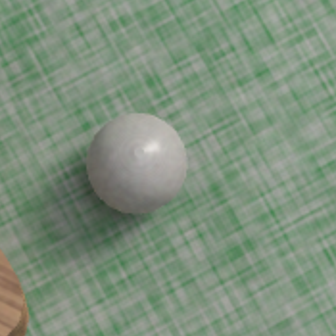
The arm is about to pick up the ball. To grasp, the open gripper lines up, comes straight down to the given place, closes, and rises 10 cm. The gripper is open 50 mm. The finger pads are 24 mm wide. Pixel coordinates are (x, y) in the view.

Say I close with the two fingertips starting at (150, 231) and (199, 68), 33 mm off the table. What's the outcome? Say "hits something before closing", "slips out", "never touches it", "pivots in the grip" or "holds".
never touches it
